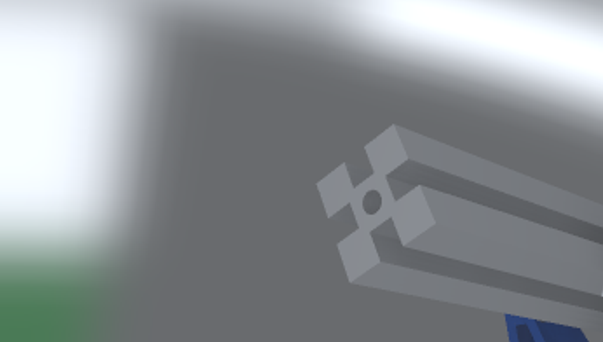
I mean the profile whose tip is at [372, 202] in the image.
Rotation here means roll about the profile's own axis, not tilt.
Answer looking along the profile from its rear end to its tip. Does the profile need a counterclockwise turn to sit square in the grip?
yes
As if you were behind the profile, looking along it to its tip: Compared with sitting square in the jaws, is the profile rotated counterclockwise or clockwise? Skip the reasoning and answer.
clockwise
